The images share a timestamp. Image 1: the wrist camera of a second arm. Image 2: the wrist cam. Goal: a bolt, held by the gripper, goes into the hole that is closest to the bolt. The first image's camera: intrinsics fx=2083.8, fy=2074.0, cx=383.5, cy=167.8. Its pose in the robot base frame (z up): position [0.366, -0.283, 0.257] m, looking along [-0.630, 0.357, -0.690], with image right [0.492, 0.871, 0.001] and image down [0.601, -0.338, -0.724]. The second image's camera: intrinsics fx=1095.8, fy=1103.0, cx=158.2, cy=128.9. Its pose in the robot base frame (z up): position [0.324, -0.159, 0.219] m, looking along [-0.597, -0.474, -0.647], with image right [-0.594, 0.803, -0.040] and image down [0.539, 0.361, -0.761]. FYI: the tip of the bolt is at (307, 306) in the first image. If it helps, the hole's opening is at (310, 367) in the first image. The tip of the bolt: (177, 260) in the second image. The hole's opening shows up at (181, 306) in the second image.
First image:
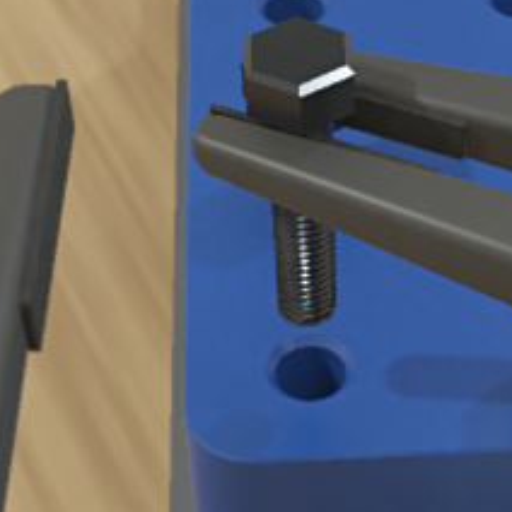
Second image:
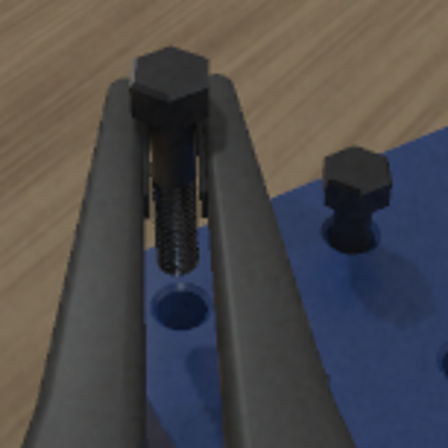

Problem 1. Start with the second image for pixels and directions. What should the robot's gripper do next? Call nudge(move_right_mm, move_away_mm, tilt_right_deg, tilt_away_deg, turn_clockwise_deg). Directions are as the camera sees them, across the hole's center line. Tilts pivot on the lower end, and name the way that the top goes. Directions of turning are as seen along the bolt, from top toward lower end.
nudge(0.3, 0.0, 0, 0, 0)

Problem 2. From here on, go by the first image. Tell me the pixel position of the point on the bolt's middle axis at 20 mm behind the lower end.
(301, 158)

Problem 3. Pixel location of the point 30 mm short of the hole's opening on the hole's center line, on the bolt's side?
(302, 152)

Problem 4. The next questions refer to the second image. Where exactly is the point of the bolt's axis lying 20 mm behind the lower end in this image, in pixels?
(173, 151)

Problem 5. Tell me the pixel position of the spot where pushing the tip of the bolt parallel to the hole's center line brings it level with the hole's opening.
(179, 306)

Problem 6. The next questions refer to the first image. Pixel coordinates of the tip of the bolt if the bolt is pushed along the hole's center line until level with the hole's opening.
(309, 370)

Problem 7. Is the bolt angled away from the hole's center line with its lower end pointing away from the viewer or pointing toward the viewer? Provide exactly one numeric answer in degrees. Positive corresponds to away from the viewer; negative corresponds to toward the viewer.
0
